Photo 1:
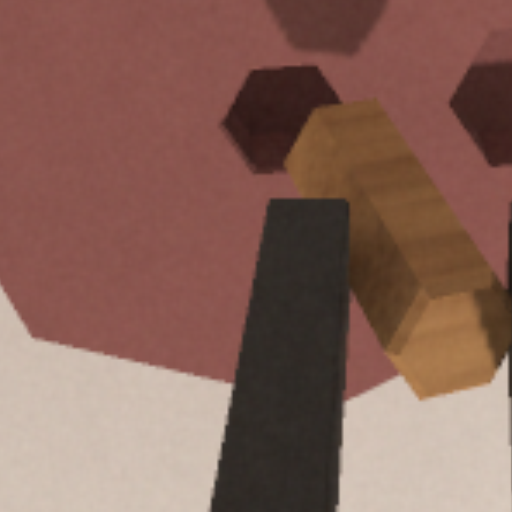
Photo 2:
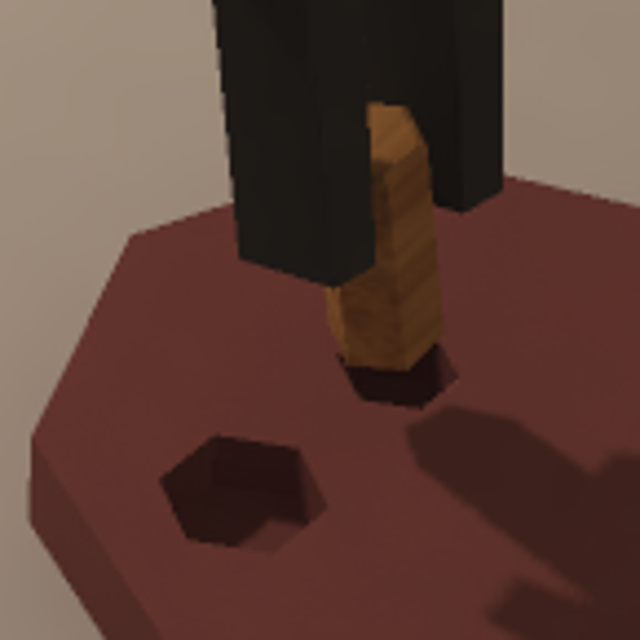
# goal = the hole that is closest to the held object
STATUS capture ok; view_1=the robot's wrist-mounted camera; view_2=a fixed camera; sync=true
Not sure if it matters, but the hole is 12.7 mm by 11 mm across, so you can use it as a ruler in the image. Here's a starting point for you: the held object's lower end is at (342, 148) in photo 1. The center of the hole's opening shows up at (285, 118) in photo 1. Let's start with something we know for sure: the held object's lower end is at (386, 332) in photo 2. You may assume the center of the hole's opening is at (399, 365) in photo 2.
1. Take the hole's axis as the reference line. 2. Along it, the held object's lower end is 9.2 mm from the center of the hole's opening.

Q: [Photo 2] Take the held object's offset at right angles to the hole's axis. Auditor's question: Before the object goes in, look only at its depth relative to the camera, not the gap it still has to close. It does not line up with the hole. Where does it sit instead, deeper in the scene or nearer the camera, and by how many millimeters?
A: Nearer the camera, 4.5 mm

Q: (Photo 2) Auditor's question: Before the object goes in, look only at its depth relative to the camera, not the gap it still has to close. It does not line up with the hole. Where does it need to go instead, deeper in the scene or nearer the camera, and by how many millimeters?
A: Deeper in the scene, 4.5 mm

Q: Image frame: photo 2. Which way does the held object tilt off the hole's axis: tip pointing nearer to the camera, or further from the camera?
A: further

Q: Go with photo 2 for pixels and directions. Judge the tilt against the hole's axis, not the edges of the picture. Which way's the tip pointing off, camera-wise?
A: Away from the camera.

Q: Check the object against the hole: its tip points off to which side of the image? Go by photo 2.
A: Right

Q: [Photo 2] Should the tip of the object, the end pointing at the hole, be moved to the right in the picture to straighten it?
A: No
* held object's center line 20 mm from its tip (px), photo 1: (412, 263)
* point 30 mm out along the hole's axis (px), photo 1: (317, 289)
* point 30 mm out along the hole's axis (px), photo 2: (420, 158)
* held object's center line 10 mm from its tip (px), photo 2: (380, 273)
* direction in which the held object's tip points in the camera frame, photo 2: [0.21, 0.60, 0.78]
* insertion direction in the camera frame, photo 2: [0.06, 0.69, 0.72]
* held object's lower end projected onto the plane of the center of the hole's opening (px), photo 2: (380, 394)
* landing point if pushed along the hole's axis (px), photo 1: (331, 103)

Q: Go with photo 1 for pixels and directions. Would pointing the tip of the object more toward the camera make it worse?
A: Yes
